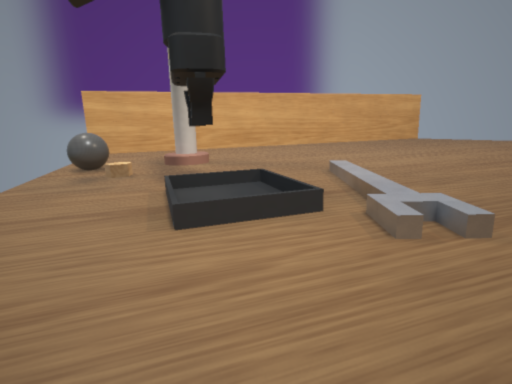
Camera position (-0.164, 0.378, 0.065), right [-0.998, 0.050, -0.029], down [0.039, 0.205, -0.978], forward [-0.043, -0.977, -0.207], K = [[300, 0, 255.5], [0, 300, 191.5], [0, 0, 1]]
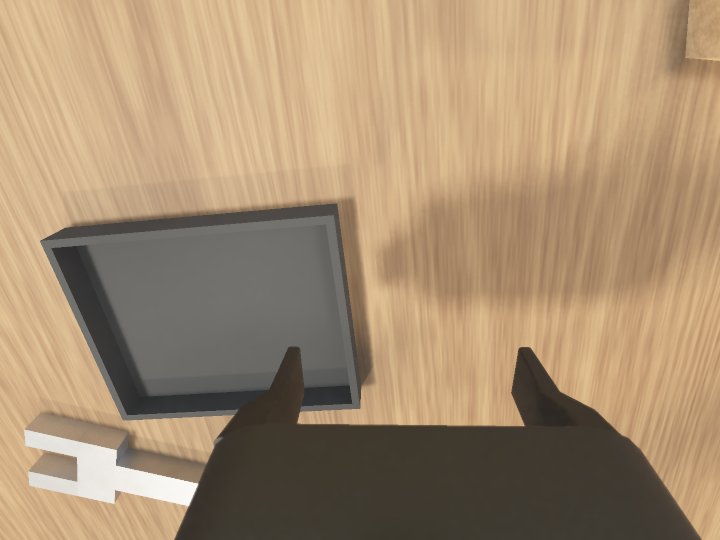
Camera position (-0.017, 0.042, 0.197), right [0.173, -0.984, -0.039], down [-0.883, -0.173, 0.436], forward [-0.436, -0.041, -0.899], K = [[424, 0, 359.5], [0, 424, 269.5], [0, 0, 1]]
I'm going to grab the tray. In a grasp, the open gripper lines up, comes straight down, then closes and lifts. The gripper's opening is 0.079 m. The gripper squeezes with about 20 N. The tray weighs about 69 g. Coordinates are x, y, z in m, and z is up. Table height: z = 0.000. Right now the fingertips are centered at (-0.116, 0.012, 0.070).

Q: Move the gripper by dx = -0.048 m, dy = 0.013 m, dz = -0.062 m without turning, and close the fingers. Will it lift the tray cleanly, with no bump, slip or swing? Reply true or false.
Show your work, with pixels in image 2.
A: Open fingertips: (286, 362) and (429, 362)
Their height above the table: 0.008 m
Way in: clear.
The fingers overlap it by 0.010 m from their tips.
Width at the pads: 0.005 m
Once gripped, the pads press on it head-on.
Weight: about 69 g
Center of mass: (222, 318), 0.075 m horizontally from the middle of where it's gripped
The pads can hold that.
Answer: true
